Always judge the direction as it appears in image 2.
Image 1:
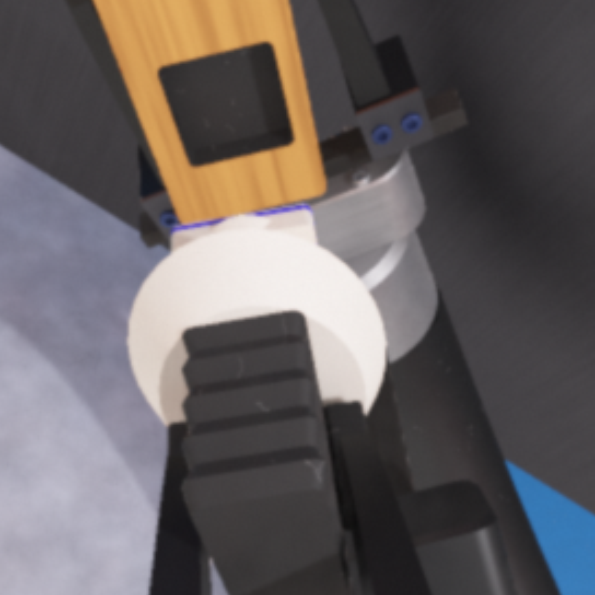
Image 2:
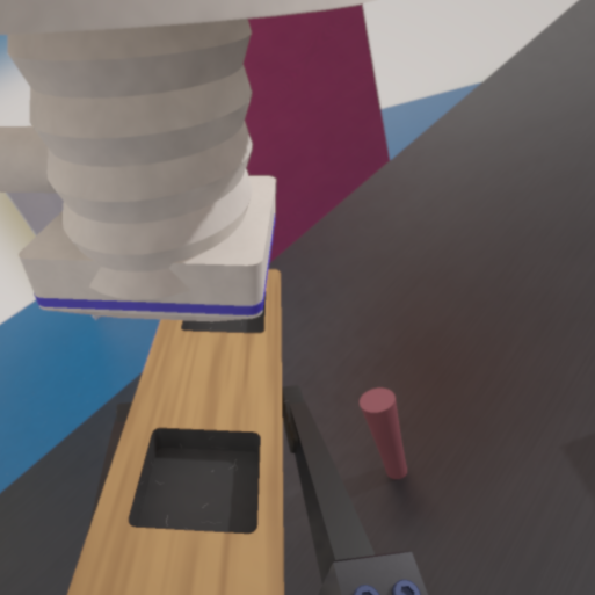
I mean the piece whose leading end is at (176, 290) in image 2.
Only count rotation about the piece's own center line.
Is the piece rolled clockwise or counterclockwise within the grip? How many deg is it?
6° counterclockwise
